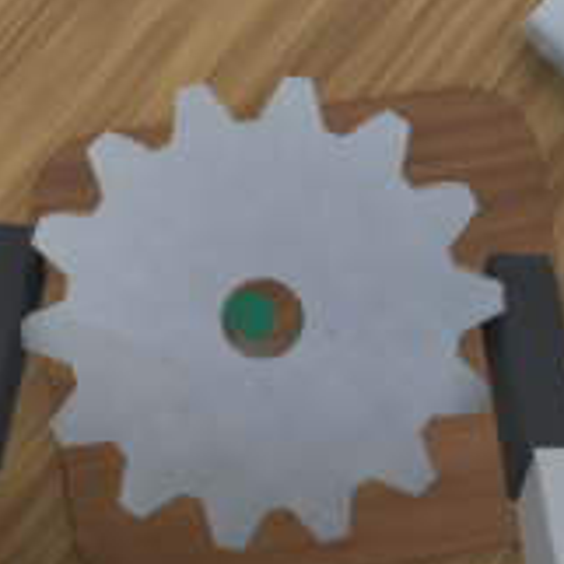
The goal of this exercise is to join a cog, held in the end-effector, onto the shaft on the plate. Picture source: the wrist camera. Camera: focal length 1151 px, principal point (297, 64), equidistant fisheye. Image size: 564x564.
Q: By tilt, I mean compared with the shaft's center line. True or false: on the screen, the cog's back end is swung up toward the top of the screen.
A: False
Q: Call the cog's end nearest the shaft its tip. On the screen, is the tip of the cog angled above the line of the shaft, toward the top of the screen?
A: Yes
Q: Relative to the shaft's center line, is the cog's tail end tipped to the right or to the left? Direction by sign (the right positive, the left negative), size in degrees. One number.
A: -2
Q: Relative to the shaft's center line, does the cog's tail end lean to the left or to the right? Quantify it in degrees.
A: Left, 2°
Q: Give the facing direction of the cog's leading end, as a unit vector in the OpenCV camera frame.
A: [-0.04, 0.09, 1.00]
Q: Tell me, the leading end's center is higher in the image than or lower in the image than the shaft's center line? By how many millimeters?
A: Higher, 1.4 mm
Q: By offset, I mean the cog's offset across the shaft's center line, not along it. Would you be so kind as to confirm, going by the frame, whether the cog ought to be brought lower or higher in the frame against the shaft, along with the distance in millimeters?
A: Lower, 1.4 mm
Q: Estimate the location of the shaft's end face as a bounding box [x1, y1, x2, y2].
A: [221, 290, 274, 342]
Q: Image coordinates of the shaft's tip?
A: (248, 316)
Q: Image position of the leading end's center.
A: (261, 303)
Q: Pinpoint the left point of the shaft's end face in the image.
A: (221, 316)
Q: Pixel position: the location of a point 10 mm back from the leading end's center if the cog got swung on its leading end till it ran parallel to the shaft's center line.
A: (265, 303)
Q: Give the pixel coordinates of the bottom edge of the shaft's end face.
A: (248, 342)
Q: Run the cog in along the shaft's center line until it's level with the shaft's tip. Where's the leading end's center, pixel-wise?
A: (258, 304)
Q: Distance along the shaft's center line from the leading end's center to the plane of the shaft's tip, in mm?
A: Unclear from nearly end-on: roughly 1 to 15 mm. A look from the side would help.
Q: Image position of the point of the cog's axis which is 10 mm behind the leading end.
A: (262, 316)
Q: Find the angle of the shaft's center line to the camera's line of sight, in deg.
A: 2°
